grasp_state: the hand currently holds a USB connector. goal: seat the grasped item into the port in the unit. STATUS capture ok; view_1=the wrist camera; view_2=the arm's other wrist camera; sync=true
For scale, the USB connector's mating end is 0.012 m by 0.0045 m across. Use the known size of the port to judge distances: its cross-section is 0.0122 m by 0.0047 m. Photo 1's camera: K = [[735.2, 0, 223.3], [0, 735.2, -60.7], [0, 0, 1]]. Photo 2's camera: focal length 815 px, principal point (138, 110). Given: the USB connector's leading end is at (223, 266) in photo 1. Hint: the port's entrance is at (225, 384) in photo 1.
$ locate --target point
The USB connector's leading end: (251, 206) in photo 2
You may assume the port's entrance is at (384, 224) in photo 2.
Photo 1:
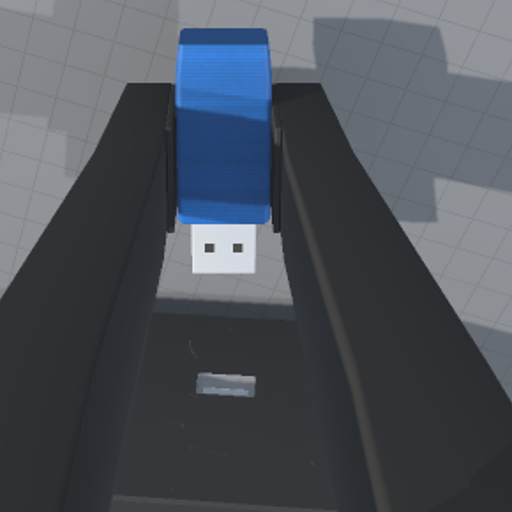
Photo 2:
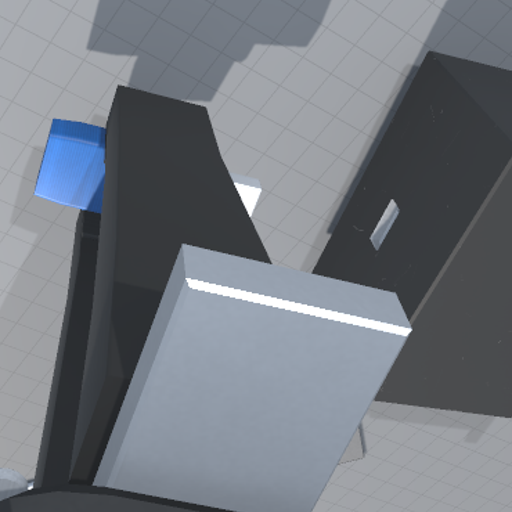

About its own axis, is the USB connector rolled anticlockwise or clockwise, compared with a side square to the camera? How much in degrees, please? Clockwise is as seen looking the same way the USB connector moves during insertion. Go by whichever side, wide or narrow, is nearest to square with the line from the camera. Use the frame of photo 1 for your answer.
0°
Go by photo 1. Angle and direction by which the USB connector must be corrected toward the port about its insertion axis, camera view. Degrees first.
3° clockwise
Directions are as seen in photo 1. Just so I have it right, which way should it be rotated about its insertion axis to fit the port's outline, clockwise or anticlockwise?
Clockwise
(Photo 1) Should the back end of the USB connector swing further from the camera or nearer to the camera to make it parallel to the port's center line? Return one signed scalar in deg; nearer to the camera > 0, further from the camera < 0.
7
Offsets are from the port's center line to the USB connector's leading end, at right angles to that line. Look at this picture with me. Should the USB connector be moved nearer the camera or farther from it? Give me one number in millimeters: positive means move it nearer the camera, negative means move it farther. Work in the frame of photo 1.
-2 mm
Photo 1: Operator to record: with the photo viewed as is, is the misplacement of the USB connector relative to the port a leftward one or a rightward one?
Leftward
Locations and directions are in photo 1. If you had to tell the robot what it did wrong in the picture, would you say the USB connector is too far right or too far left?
I'd say it's too far left.
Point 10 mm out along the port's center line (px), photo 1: (226, 349)
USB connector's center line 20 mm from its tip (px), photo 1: (223, 173)
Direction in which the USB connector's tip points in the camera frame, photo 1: [0.00, 0.97, 0.24]
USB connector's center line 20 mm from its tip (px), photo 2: (165, 185)
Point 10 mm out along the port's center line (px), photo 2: (346, 217)
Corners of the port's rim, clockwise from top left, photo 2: (392, 198), (400, 210), (376, 251), (369, 238)
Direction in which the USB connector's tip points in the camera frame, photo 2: [0.96, 0.24, 0.13]
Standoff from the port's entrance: 34 mm
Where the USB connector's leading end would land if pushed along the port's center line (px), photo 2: (385, 231)
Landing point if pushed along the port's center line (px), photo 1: (222, 391)
